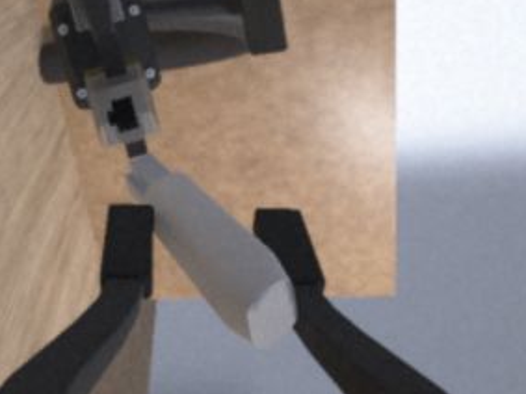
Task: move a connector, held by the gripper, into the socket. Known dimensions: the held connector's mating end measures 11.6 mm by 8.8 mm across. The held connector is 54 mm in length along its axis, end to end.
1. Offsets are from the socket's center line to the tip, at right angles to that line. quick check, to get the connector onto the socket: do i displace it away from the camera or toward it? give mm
toward the camera, 6.4 mm
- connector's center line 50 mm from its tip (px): (257, 297)
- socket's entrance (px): (124, 114)
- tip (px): (143, 174)
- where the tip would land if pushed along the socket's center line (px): (130, 130)
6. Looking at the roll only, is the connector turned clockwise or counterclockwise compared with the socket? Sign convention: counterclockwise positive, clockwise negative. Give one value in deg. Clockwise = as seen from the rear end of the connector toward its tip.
-1.1
